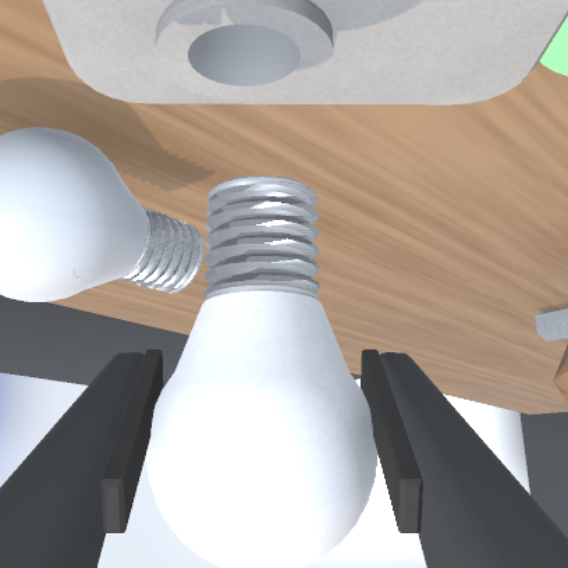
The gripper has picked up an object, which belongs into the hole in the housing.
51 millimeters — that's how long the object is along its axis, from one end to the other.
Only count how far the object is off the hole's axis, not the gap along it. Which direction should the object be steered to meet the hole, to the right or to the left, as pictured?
It should be steered to the left.
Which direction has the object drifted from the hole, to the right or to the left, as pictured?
It has drifted to the right.
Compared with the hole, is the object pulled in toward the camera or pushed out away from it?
Pushed out
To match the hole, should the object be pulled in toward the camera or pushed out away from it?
Pulled in
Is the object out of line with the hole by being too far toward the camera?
No
